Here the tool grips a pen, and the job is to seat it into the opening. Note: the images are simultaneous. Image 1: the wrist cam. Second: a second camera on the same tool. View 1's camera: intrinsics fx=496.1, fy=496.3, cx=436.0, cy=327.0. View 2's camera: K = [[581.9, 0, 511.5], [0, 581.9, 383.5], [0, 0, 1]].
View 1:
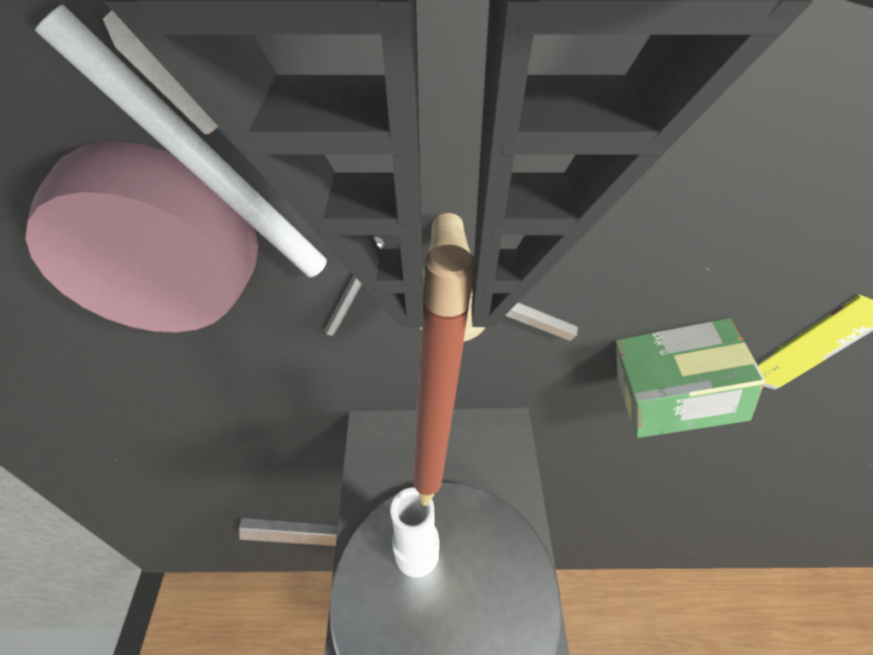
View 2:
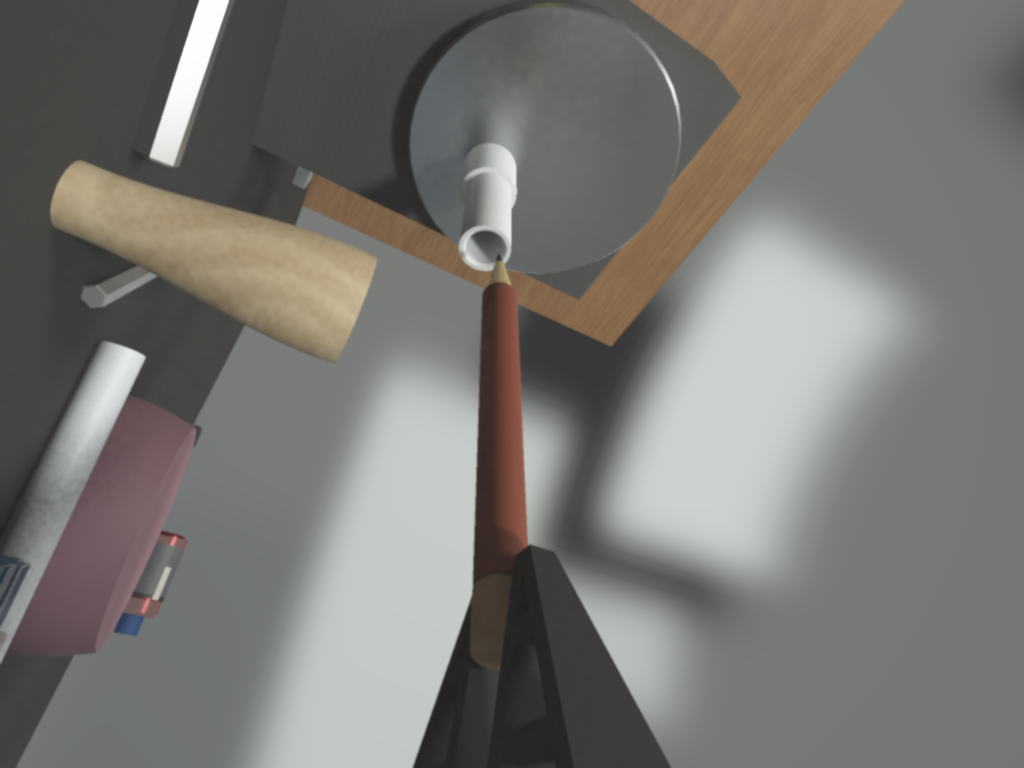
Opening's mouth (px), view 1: (412,509)
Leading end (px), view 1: (424,507)
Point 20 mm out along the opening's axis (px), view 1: (410,489)
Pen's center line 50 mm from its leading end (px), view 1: (430,446)
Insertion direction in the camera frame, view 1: [0.00, 0.65, 0.76]
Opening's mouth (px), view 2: (484,248)
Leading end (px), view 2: (499,255)
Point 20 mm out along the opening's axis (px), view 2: (482,283)
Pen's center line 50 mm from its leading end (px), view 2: (499,352)
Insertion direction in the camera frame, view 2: [0.00, -0.71, 0.70]
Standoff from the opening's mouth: 8.6 mm
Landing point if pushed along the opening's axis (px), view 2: (499,241)
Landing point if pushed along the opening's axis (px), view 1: (424,515)

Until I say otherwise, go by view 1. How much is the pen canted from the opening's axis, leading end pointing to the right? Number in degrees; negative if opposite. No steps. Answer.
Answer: -3

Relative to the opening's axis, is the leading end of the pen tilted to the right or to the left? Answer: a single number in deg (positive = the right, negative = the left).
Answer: -3

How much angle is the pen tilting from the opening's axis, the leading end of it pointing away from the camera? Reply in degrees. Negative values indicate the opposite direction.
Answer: 0

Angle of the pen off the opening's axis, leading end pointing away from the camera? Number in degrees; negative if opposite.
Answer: 0

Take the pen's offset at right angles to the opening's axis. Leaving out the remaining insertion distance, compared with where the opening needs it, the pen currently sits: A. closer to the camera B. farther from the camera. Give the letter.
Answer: A

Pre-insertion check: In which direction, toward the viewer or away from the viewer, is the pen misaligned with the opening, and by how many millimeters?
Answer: Toward the viewer, 3.2 mm

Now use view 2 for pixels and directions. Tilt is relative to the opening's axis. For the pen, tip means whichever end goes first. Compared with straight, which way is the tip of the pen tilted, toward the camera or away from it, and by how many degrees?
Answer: Away from the camera, 3°

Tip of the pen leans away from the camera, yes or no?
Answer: Yes
